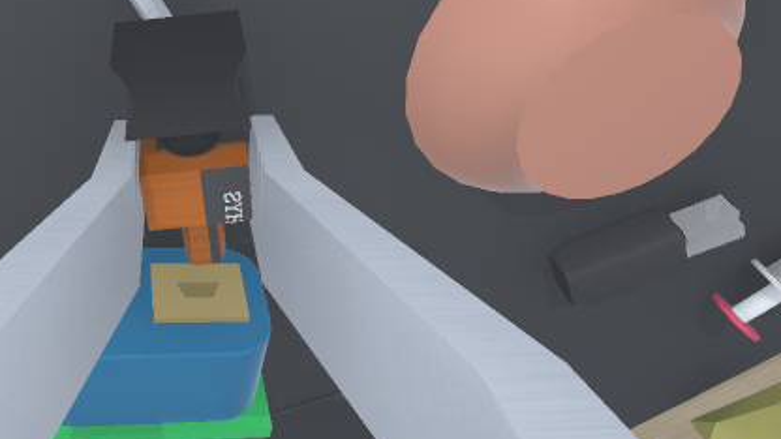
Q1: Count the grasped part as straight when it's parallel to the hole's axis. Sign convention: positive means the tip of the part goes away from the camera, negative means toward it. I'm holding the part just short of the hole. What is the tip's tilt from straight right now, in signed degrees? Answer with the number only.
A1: 2.0

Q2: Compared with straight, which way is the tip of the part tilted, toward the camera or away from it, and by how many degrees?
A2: Away from the camera, 2.0°

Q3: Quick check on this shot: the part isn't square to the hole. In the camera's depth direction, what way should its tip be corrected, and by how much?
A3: Toward the camera, 2.0°

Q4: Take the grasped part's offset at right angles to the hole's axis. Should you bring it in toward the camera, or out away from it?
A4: In toward the camera

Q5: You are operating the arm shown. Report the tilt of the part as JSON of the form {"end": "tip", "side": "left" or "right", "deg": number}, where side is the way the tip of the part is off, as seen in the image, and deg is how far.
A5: {"end": "tip", "side": "right", "deg": 11.2}

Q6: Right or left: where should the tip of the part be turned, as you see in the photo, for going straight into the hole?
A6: left

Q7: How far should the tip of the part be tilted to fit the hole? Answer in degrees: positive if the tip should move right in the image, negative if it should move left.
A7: -11.2°

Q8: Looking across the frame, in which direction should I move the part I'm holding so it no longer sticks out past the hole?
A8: To the left.
